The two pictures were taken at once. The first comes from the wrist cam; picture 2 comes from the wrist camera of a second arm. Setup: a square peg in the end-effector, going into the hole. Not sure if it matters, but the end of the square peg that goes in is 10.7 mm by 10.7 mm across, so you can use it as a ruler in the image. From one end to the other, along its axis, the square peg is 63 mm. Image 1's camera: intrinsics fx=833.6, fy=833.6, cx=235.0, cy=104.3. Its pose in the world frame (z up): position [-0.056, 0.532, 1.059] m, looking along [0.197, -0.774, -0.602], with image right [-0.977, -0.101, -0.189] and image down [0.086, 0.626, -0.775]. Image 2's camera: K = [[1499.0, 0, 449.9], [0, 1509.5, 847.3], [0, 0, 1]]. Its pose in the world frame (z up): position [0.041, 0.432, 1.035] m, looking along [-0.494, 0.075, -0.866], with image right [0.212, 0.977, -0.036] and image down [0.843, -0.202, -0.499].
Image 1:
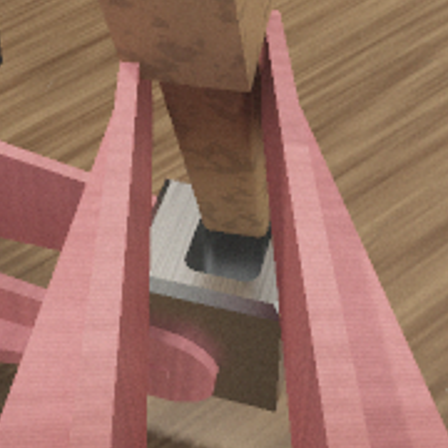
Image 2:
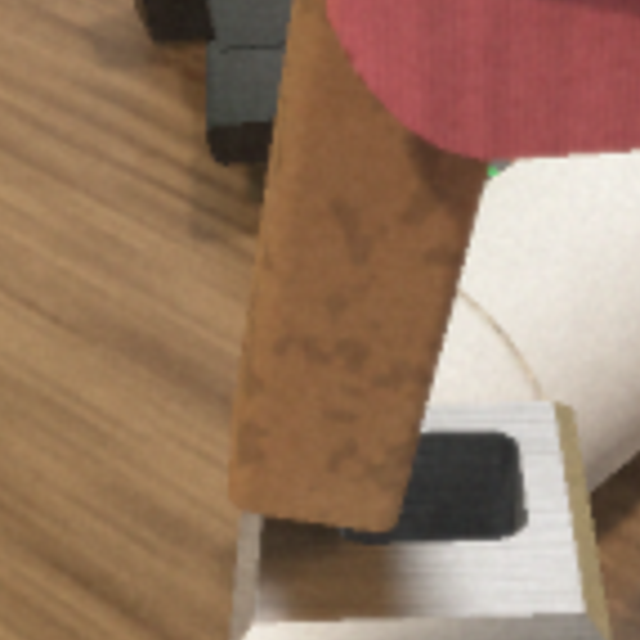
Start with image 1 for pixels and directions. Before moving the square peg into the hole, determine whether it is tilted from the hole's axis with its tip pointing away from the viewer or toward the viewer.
away

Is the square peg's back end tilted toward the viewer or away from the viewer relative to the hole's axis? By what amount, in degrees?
13.1 deg toward

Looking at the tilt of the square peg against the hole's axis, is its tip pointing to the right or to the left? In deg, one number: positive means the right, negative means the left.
6.0

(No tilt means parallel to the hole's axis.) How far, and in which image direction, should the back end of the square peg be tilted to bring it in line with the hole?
6.0° to the right
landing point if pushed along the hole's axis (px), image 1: [240, 210]
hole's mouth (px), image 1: [229, 245]

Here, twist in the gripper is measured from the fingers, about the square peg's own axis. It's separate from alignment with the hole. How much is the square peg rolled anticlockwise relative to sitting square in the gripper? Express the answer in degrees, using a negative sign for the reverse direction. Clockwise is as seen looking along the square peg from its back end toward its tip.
-15.6
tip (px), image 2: [313, 468]
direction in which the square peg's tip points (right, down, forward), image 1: [0.11, 0.56, 0.82]
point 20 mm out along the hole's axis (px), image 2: [421, 177]
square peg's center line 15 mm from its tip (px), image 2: [356, 252]
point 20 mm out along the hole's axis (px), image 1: [227, 159]
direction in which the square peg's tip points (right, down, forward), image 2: [-0.23, 0.62, 0.75]
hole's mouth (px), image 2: [430, 484]

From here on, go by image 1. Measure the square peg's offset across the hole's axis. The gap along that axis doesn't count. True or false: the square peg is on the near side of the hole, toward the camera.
False
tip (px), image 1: [240, 204]
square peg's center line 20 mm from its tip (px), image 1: [226, 140]

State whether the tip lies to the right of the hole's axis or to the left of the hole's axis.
right
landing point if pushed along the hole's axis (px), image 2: [315, 490]
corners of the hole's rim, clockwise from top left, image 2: [337, 434], [517, 428], [530, 539], [335, 546]

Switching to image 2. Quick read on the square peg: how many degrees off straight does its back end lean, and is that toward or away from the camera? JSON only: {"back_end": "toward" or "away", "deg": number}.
{"back_end": "toward", "deg": 2.9}

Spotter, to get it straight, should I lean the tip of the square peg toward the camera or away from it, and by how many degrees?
Toward the camera, 2.9°
